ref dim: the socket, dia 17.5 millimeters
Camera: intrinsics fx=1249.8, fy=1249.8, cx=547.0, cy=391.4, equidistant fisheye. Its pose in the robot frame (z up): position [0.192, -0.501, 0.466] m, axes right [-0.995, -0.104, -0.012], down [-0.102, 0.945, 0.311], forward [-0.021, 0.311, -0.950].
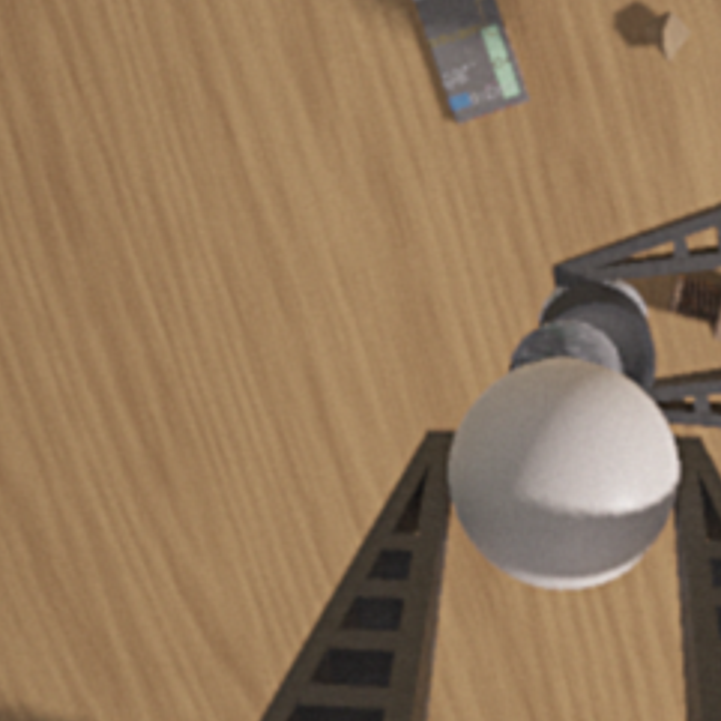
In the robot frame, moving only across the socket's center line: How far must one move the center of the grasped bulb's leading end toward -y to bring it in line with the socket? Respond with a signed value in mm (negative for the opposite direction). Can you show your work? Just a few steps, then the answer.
Move to the right ≈ 5.1 mm, along [-0.99, -0.10, 0.01]
Move toward the bottom of the picture ≈ 5.2 mm, along [-0.10, 0.99, 0.04]
y: 5.1 × -0.1 + 5.2 × 0.99 = 4.6 mm
Answer: -4.6
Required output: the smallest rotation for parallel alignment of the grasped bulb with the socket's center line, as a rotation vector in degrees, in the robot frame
[6, 1, 0]
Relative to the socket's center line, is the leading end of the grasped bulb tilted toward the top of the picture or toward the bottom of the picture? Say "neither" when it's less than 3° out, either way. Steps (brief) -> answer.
Leading end at [564, 371]
30 mm back along its center line: [563, 456]
If it were straight, that would be at [562, 432]
The difference has a component of 24.6 px toward the bottom of the picture
At about 7.6 px/mm, that's 24.6 / 7.6 = 3.2 mm
Its back end leans asin(3.2 / 30) = 6° that way, so its leading end points toward the top of the picture
Answer: Up
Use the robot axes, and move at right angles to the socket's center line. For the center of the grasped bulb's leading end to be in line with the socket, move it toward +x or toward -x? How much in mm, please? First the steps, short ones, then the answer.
Move to the right ≈ 5.1 mm, along [-0.99, -0.10, 0.01]
Move toward the bottom of the picture ≈ 5.2 mm, along [-0.10, 0.99, 0.04]
x: 5.1 × -0.99 + 5.2 × -0.1 = -5.6 mm
Answer: -x, 5.6 mm
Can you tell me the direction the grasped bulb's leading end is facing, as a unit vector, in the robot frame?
[0.00, -0.06, -1.00]
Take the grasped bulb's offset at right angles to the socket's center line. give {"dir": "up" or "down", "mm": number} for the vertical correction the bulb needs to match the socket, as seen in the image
{"dir": "down", "mm": 5.2}
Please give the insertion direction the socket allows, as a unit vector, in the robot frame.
[-0.01, 0.04, -1.00]
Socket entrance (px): [595, 362]
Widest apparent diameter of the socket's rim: 103 px
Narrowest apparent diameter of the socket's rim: 99 px
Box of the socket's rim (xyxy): [543, 312, 647, 412]
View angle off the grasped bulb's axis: 21°
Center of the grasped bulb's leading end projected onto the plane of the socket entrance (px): [565, 332]
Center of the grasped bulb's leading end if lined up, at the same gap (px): [598, 405]
